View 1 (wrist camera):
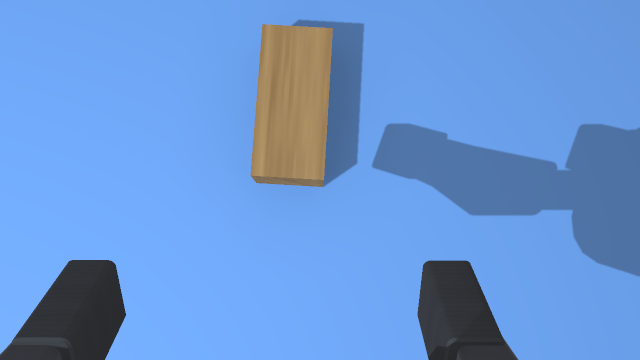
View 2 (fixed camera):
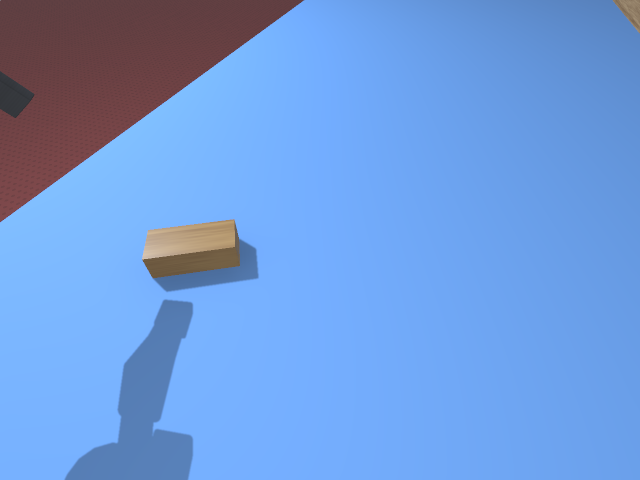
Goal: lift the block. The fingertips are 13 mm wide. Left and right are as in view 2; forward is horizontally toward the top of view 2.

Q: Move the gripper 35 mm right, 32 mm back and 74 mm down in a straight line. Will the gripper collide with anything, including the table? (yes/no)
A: no
